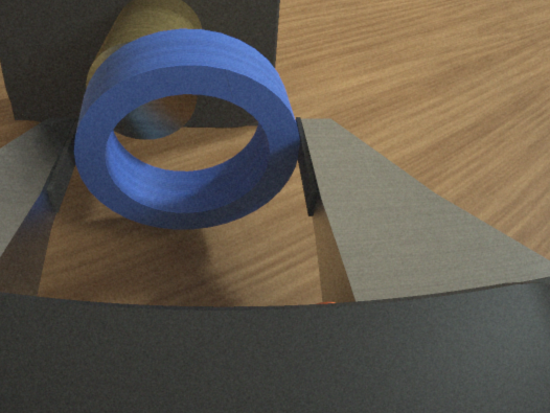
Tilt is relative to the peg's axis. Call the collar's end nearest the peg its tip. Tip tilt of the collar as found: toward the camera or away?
As found, the tip is tilted 5.6° toward the camera.
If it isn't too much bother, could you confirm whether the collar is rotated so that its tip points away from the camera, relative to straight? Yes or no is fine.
No
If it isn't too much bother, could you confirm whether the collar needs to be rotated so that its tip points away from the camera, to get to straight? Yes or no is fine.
Yes
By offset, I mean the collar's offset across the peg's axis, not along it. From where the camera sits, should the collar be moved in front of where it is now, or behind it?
in front
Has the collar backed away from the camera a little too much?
Yes
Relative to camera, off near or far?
Far
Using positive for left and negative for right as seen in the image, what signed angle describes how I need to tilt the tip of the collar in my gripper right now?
-6.9°
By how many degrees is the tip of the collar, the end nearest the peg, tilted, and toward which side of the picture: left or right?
6.9° to the left
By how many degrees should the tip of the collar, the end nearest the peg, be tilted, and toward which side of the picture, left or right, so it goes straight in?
6.9° to the right
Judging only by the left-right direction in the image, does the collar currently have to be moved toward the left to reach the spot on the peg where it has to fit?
Yes
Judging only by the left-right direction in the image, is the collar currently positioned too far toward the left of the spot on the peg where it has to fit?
No
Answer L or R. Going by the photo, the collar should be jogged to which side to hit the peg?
L
